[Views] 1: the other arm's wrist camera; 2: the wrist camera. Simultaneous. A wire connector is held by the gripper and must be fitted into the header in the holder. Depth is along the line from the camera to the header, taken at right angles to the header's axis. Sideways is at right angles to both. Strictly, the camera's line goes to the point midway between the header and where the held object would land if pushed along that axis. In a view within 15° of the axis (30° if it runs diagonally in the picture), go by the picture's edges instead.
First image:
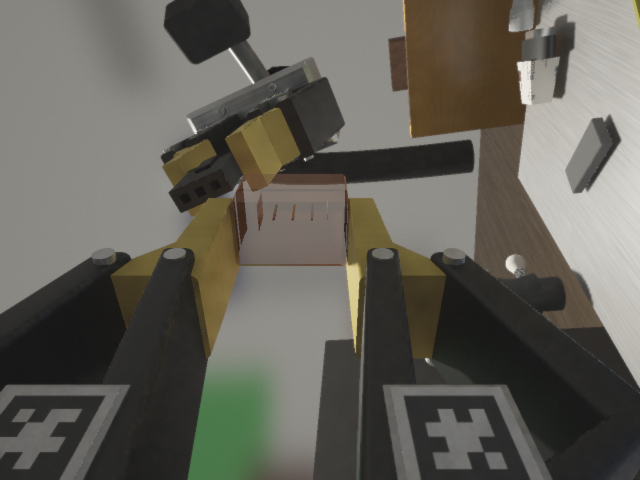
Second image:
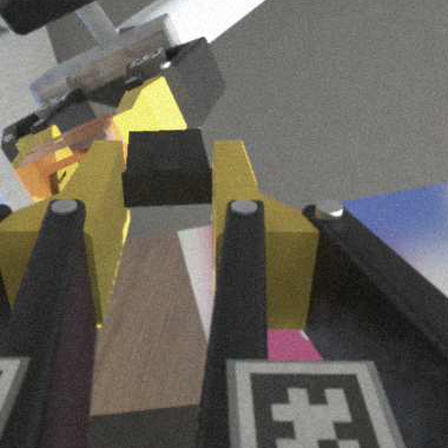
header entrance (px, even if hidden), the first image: (294, 203)
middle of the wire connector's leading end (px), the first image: (200, 191)
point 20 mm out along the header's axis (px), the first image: (297, 181)
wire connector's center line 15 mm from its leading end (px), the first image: (209, 179)
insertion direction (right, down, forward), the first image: [0.00, 0.49, -0.87]
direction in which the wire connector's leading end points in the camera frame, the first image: [0.02, 0.41, -0.91]
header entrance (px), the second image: (73, 179)
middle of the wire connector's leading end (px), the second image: (165, 142)
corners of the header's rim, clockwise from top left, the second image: (37, 179), (96, 153), (110, 178), (52, 203)
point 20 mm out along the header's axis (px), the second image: (60, 206)
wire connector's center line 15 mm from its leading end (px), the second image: (166, 164)
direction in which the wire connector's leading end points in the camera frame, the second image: [-0.07, -0.49, 0.87]
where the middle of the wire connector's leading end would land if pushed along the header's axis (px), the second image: (165, 135)
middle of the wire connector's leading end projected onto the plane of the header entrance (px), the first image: (194, 200)
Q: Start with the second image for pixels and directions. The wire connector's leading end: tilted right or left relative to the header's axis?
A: left
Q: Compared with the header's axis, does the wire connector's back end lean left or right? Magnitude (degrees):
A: 5° right
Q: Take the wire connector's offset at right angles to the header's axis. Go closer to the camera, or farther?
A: Farther.
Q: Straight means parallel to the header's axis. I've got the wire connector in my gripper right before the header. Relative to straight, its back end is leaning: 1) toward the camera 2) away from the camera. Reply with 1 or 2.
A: 2
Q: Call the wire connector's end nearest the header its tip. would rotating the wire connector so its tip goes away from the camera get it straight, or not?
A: yes
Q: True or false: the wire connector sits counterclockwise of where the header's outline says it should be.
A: False.
